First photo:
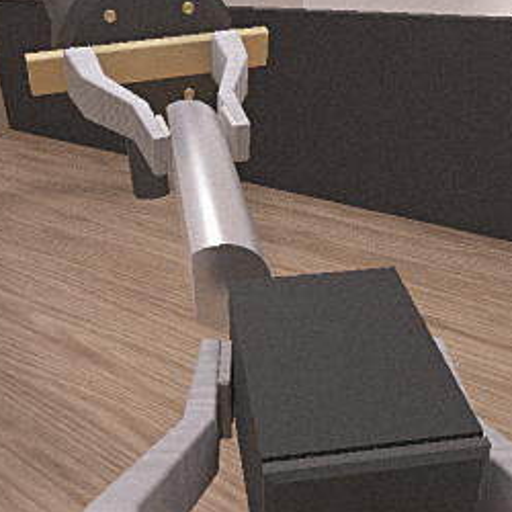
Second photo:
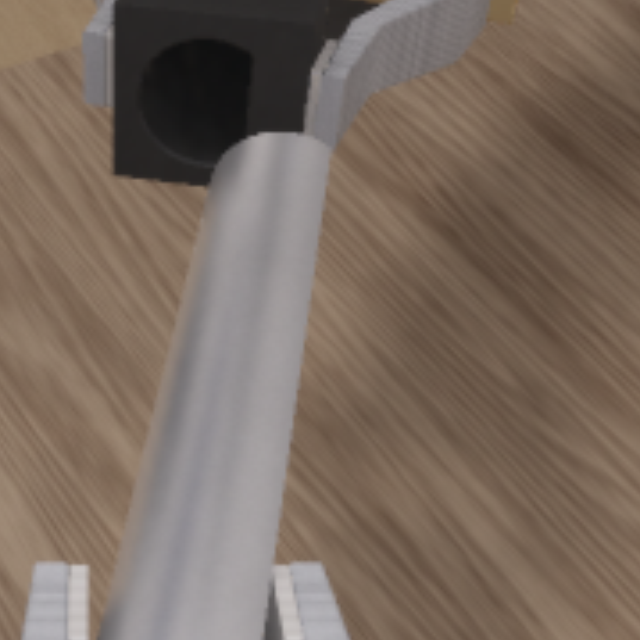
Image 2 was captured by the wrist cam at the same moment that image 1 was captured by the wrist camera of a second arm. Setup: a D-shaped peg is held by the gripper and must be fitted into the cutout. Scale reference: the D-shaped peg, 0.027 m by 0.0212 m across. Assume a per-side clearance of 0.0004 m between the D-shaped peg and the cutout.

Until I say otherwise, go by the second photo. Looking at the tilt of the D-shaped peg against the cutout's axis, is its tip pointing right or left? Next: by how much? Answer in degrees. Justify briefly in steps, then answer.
Tip at [282, 195]
50 mm back along its center line: [249, 375]
If it were straight, that would be at [243, 370]
The difference has a component of 7.4 px right
At about 6.34 px/mm, that's 7.4 / 6.34 = 1.2 mm
Its back end leans asin(1.2 / 50) = 1° that way, so its tip points left
Final answer: left, 1°
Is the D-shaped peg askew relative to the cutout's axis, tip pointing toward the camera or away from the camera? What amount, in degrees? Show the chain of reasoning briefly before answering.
If it were straight, the D-shaped peg would be seen about 34° from end-on
It's seen about 35° from end-on
Its back end leans 35 - 34 = 1° away from the camera, so its tip points toward the camera
Final answer: toward, 1°
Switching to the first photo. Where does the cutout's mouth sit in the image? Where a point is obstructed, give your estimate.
[310, 340]
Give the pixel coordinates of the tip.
[222, 287]
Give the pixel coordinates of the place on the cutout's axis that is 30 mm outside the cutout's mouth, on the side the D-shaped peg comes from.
[288, 274]
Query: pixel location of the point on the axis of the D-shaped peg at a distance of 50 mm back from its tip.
[204, 205]
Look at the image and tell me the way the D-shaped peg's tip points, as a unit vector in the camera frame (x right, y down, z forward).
[0.18, 0.51, -0.84]
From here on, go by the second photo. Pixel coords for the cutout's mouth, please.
[207, 104]
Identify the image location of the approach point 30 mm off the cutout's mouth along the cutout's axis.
[180, 186]
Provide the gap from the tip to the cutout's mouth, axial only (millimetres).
27.6 mm
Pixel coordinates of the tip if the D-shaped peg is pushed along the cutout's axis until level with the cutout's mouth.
[298, 118]
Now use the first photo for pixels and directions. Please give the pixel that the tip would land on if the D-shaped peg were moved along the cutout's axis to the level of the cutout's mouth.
[234, 351]
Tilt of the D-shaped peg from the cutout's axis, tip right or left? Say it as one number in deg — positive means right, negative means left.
+1
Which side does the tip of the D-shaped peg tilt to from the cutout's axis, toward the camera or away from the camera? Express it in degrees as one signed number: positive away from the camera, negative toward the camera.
-1
